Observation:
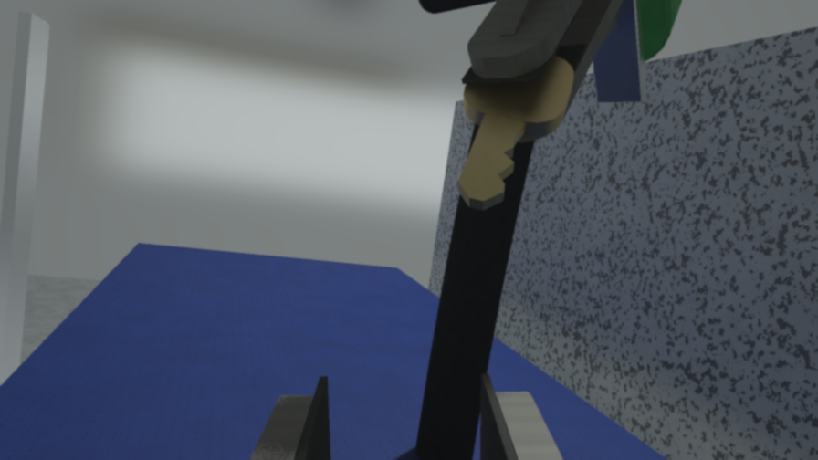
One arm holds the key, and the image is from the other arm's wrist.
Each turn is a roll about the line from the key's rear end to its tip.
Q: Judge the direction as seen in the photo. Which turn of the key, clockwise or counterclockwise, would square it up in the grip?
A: counterclockwise

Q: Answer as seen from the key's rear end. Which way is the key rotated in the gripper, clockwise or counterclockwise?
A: counterclockwise

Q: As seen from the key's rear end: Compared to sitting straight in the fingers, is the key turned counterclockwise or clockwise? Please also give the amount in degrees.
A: counterclockwise, 18°

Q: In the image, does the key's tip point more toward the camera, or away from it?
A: toward
